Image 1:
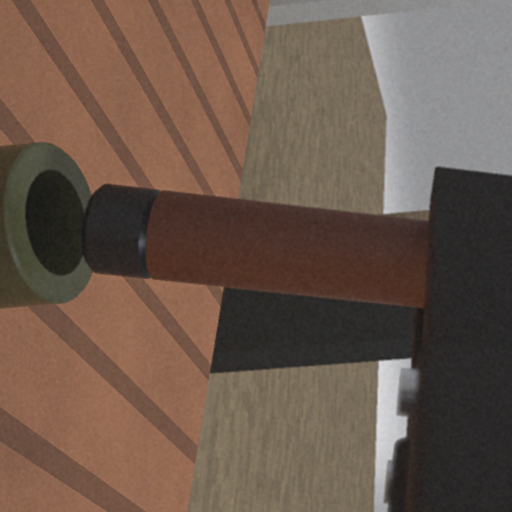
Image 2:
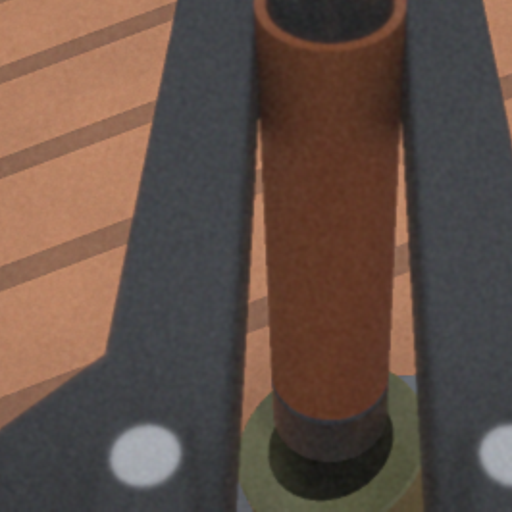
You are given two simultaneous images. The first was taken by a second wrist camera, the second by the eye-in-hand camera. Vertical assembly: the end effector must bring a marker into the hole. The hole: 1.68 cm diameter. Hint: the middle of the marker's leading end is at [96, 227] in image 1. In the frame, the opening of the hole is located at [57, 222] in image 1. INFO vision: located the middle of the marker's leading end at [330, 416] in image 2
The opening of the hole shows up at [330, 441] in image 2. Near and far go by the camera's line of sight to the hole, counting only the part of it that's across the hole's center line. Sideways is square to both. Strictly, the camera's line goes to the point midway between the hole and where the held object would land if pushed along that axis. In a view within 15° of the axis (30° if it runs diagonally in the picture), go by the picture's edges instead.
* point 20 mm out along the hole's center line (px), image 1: [180, 211]
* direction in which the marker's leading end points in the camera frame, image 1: [-0.99, -0.11, -0.09]
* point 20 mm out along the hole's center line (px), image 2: [288, 349]
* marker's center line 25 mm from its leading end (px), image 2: [330, 288]
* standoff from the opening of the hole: 0.58 cm
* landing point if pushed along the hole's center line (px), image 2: [341, 441]
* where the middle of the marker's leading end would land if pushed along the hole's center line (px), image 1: [61, 231]
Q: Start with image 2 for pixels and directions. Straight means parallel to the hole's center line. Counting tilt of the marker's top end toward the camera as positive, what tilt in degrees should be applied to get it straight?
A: -5°
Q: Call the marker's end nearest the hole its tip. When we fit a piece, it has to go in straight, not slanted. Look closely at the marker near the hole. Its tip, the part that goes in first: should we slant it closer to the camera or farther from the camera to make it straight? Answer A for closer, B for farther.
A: A
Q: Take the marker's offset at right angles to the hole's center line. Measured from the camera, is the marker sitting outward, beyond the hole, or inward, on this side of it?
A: Inward
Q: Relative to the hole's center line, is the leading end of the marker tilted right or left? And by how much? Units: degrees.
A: 14° left
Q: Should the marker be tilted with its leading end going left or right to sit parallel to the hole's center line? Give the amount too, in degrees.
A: 14° right
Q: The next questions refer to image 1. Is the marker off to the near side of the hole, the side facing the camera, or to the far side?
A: far
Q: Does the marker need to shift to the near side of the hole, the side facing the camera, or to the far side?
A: near
